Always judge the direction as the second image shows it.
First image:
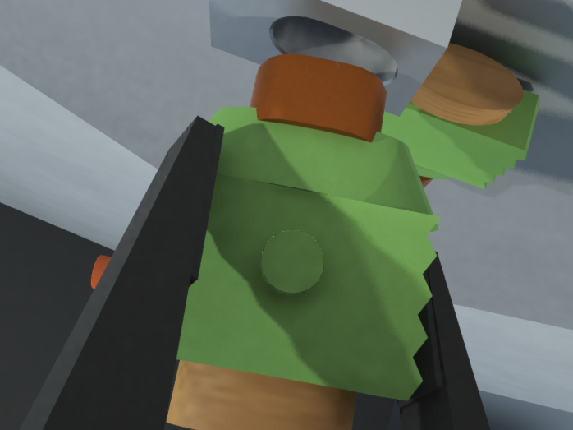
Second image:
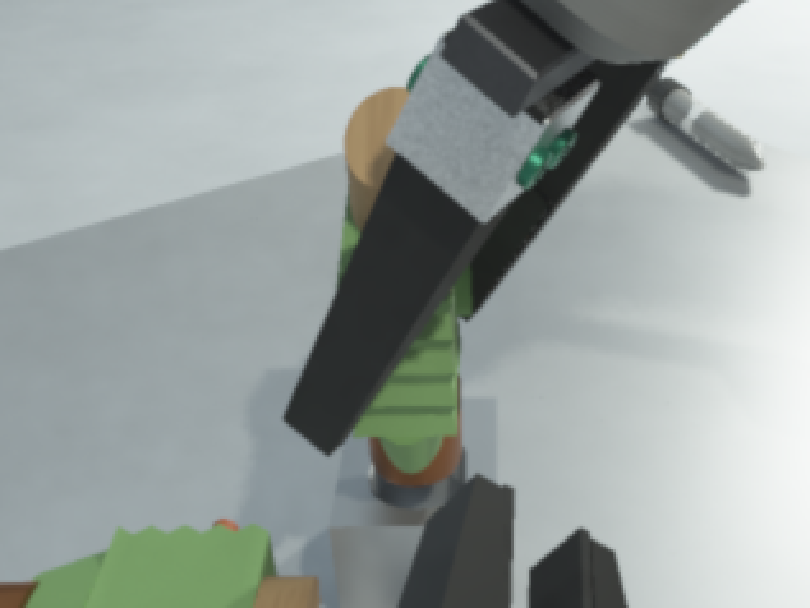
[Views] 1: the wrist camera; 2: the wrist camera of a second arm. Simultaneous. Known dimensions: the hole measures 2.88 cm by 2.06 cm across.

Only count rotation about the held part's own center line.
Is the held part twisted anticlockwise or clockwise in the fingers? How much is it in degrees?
27° anticlockwise
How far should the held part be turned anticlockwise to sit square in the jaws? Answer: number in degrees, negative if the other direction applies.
-27
